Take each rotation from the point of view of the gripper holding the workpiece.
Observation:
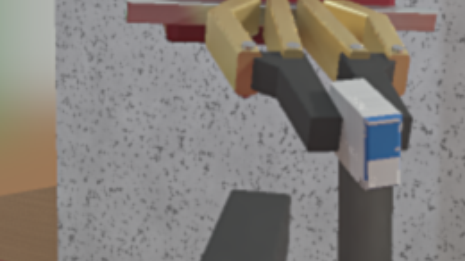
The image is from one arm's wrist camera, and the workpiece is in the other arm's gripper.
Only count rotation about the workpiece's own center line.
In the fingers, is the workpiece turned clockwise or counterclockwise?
Clockwise
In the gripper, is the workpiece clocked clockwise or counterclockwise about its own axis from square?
Clockwise
